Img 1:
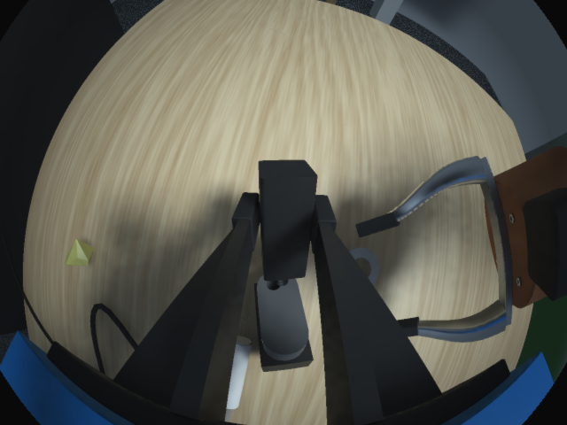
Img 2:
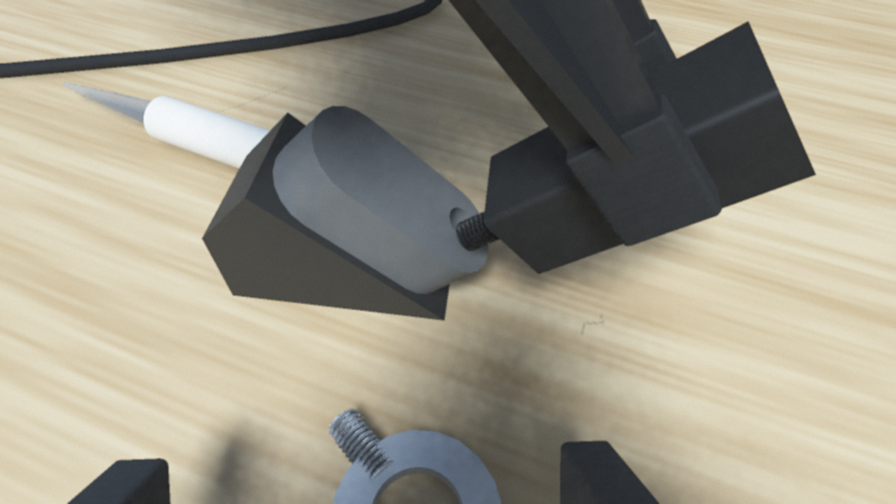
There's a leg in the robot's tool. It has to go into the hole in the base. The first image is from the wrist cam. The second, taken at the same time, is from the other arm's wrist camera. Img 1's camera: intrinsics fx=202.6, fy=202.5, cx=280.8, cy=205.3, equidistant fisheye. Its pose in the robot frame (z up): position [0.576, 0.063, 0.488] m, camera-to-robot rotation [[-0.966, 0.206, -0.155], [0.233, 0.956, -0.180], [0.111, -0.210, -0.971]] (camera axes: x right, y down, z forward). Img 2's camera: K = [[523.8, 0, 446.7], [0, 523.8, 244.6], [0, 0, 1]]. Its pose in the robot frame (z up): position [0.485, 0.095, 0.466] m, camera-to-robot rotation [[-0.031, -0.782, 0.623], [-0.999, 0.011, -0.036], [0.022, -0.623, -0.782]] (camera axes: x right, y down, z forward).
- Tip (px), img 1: (281, 281)
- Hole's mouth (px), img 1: (273, 284)
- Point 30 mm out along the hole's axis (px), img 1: (273, 251)
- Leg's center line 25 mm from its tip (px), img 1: (282, 251)
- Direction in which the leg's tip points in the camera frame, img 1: [-0.02, 0.87, 0.50]
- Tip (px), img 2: (465, 236)
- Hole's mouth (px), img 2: (462, 223)
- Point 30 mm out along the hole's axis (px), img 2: (559, 168)
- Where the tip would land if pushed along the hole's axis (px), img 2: (461, 239)
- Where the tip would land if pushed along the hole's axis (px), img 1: (281, 282)
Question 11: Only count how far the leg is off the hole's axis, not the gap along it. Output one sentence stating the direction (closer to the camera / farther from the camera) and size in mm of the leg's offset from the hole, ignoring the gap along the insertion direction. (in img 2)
The leg is 4 mm closer to the camera.
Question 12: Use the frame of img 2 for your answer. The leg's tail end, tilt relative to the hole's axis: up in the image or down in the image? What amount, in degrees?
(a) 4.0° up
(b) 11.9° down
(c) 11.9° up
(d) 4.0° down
d
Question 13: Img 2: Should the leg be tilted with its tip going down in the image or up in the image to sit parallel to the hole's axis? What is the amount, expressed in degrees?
4.0° down
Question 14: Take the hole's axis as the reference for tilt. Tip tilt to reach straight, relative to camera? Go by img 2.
2.5° away from the camera.
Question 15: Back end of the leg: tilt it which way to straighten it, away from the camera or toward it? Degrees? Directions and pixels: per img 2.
Toward the camera, 2.5°
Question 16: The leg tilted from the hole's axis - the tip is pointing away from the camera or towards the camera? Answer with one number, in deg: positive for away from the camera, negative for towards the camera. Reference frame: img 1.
-4.7
